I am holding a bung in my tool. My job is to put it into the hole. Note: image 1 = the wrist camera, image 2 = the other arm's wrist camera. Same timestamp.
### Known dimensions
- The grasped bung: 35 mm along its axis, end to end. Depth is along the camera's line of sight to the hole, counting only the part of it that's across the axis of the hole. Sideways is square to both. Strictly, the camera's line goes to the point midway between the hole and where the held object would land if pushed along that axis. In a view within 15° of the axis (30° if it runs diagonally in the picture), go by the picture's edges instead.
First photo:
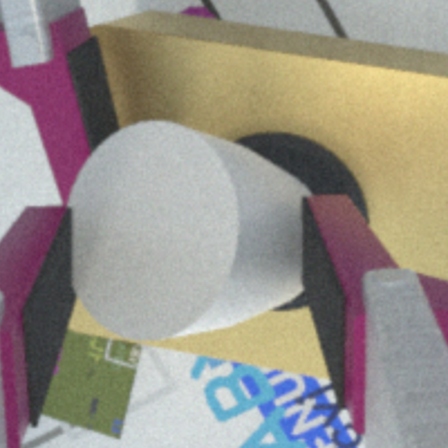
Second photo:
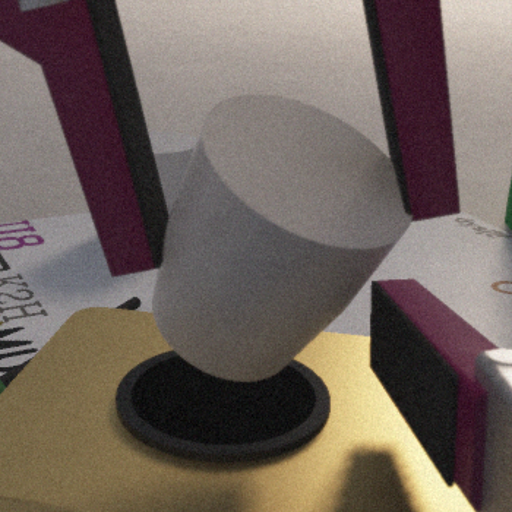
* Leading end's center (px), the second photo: (224, 319)
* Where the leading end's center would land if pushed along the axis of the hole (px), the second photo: (222, 399)
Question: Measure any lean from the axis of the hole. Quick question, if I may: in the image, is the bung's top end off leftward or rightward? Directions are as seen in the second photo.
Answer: It is off 20° rightward.
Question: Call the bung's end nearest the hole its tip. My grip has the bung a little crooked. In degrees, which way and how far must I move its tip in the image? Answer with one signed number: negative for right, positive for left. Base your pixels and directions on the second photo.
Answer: -20°
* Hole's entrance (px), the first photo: (275, 223)
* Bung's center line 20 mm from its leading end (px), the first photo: (201, 232)
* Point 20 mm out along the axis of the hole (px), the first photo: (258, 257)
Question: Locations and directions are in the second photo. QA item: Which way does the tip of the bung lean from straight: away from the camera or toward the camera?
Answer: The tip leans 21° away from the camera.
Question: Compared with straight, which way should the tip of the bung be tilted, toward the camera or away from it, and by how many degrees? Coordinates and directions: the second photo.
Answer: Toward the camera, 21°
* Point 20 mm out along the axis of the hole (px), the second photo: (225, 288)
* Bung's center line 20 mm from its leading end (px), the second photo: (270, 236)
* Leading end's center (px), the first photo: (262, 237)
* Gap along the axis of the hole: 15 mm
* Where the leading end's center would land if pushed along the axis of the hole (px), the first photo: (275, 213)
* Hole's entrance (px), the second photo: (223, 393)
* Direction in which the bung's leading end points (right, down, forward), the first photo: [0.49, 0.16, 0.86]
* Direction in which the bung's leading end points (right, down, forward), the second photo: [-0.37, 0.72, 0.59]
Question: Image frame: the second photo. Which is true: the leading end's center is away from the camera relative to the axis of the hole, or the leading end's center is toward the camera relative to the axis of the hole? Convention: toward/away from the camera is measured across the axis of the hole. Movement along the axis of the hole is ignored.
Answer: Toward
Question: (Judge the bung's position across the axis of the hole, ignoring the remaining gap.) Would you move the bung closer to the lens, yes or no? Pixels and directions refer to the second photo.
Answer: No
